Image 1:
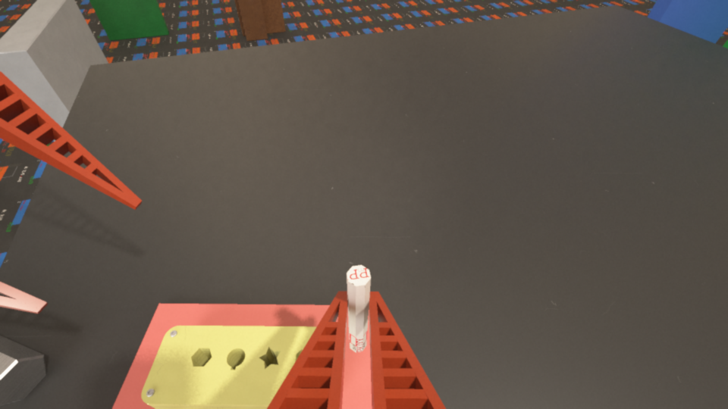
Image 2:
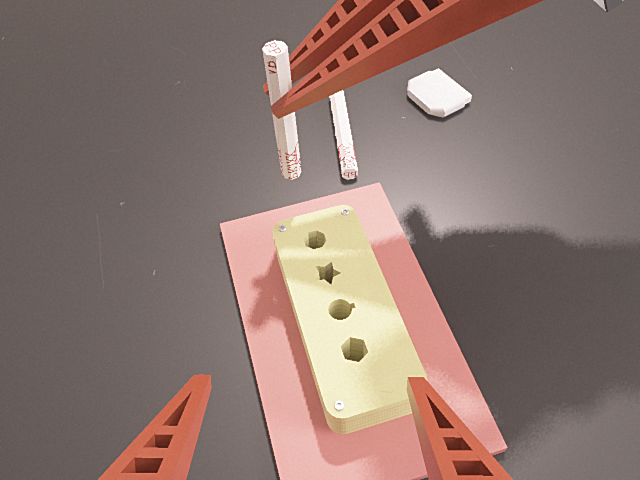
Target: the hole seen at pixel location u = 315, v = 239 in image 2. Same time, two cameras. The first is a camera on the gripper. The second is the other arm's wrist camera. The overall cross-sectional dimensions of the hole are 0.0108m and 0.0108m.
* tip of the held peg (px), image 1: (357, 343)
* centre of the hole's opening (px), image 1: (304, 357)
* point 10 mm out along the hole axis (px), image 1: (302, 351)
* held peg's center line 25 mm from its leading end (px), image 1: (358, 325)
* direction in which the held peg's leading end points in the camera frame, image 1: [-0.02, 0.68, 0.73]
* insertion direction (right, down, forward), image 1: [-0.02, 0.68, 0.73]
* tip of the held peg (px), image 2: (291, 172)
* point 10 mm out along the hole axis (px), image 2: (313, 227)
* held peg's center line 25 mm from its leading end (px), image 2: (286, 136)
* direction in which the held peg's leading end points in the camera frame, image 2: [0.05, 0.59, 0.80]
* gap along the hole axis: 17.5 mm
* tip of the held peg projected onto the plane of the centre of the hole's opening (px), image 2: (294, 194)
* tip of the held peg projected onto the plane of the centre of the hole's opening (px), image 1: (357, 354)

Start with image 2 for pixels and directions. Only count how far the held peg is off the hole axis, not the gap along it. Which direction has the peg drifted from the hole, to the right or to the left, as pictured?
It has drifted to the left.

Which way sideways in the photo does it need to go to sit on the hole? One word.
right

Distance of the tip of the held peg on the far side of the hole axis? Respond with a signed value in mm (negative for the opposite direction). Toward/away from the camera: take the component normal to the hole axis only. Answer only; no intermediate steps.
31.1

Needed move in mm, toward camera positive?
31.1 mm
